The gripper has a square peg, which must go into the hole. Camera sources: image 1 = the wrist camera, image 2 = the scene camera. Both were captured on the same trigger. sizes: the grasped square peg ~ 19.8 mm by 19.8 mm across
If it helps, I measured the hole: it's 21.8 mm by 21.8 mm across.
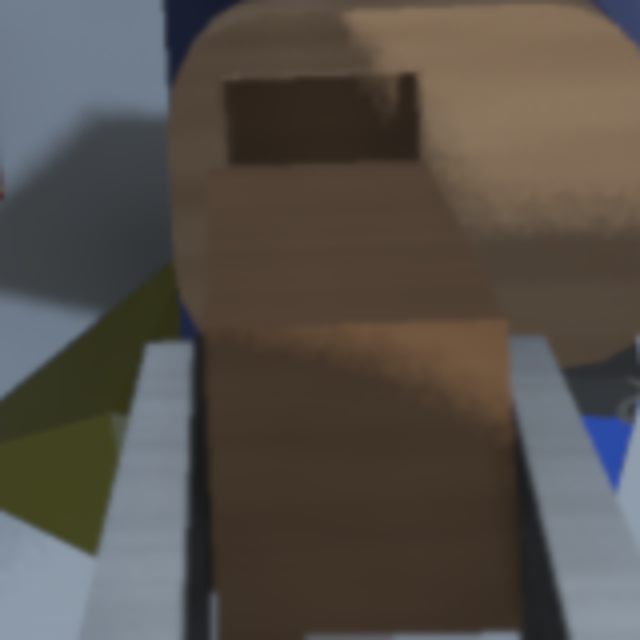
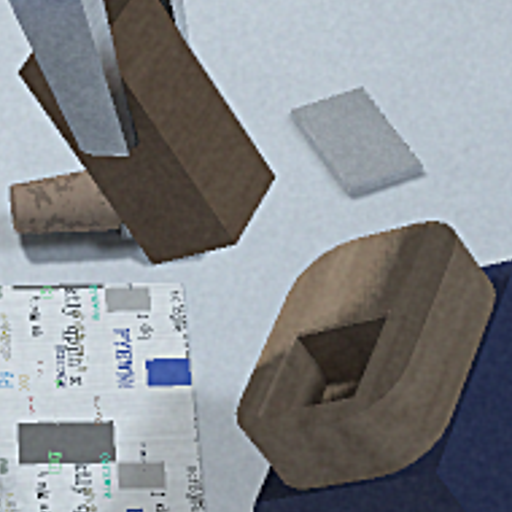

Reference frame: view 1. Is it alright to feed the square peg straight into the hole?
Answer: No. Tilt the square peg's rear end 4.0 degrees left, pivoting on its tip. Then guide it straight in.
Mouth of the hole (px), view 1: (325, 175)
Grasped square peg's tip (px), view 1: (322, 275)
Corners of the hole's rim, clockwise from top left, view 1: (222, 80), (416, 73), (429, 272), (234, 277)
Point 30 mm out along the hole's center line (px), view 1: (321, 248)
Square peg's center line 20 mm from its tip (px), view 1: (336, 347)
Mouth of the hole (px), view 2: (322, 364)
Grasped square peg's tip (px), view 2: (214, 221)
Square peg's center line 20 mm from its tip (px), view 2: (158, 139)
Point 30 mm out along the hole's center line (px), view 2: (239, 255)
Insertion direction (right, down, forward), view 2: [0.60, 0.67, 0.44]
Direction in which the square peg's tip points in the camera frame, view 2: [0.57, 0.72, 0.40]
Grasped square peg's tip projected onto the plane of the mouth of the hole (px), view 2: (323, 363)
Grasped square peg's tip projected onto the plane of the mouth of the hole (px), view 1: (327, 175)
